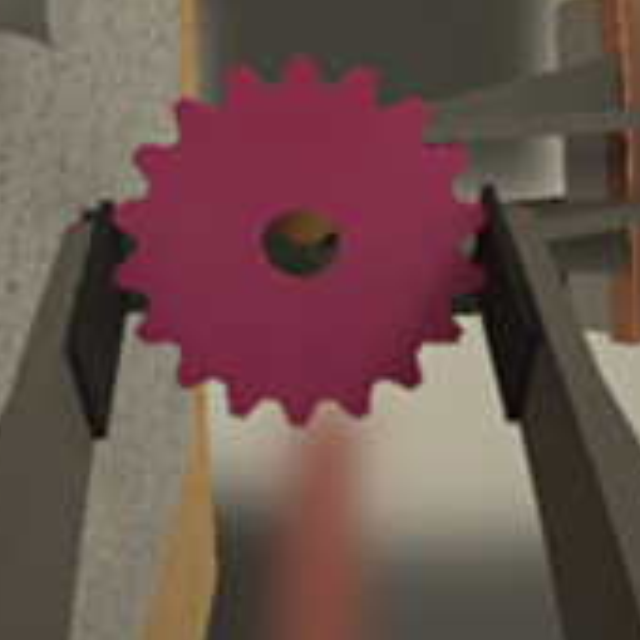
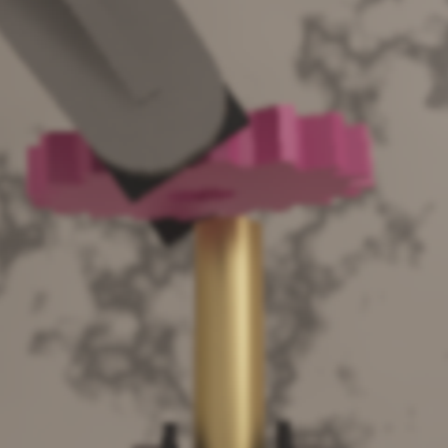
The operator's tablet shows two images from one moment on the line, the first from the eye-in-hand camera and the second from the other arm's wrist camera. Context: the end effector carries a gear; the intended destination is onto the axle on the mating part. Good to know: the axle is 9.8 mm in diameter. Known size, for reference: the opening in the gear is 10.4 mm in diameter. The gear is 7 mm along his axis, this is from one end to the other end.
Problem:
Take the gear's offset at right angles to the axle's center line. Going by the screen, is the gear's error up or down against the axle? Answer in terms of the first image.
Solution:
The error is down on the screen.
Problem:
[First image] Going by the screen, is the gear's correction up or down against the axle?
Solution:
The correction is up on the screen.
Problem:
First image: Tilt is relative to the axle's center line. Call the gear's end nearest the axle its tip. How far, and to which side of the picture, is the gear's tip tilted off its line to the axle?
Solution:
11° to the left
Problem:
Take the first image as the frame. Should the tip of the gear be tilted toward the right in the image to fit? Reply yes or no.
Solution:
yes
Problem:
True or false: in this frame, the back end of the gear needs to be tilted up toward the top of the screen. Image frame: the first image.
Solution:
True
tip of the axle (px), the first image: (304, 209)
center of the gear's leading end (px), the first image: (299, 240)
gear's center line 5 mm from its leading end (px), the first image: (299, 246)
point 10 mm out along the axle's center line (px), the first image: (291, 215)
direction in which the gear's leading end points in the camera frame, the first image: [-0.01, -0.01, 1.00]
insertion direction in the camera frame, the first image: [0.18, 0.03, 0.98]
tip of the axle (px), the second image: (228, 227)
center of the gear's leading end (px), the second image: (201, 195)
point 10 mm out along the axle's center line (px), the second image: (228, 162)
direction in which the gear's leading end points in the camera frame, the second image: [0.05, 1.00, 0.00]
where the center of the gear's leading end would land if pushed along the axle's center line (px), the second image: (200, 227)
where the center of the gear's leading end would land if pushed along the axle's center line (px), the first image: (305, 236)
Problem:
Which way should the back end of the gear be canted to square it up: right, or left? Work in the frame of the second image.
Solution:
It should be canted right.
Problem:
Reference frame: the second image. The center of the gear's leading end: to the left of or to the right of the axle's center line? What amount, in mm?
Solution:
left, 3.9 mm
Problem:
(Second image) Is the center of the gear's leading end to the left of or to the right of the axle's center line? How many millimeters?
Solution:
left, 3.9 mm
